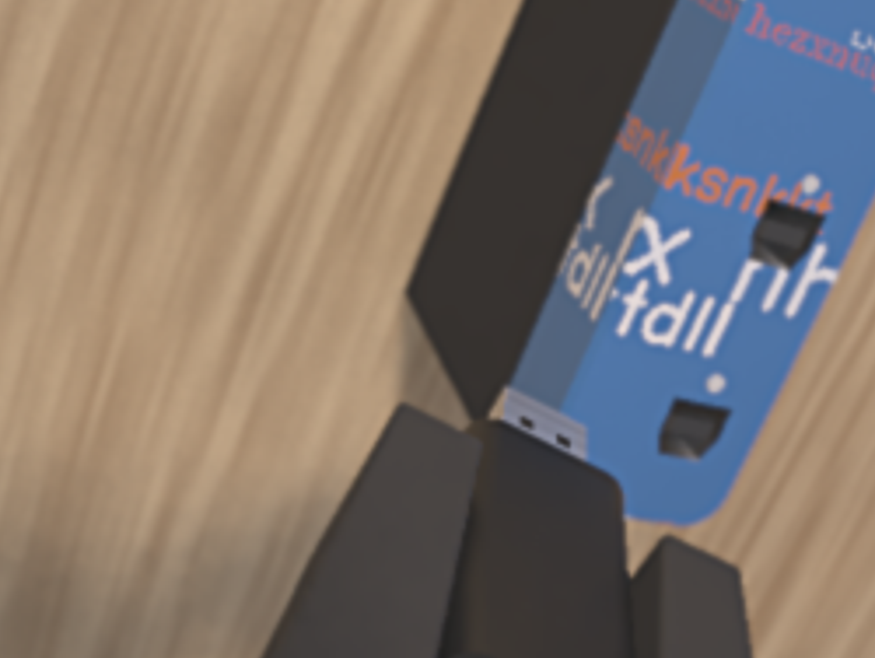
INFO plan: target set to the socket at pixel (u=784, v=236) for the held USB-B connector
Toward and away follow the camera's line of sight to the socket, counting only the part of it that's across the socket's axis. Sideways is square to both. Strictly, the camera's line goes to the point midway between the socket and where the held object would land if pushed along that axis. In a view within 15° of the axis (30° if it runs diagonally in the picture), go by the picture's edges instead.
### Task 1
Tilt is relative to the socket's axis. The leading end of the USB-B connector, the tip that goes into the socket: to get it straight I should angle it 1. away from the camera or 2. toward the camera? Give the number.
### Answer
2

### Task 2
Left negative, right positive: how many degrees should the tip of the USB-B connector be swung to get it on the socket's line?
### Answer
-11°

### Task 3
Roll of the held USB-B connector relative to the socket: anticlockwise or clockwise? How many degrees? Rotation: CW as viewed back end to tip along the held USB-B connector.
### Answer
Clockwise, 7°

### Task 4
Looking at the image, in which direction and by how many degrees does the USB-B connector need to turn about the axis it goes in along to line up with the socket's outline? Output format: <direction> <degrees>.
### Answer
counterclockwise 7

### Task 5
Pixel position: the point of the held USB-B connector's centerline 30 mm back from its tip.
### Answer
(514, 617)

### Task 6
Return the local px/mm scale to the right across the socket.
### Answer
9.0

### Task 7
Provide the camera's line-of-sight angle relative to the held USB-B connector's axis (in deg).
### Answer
25°

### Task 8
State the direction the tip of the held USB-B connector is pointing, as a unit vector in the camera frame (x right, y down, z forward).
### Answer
[-0.06, -0.30, 0.95]

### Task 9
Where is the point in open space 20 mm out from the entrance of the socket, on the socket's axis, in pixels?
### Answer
(873, 318)

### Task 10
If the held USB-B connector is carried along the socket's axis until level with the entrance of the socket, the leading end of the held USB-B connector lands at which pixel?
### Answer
(456, 314)
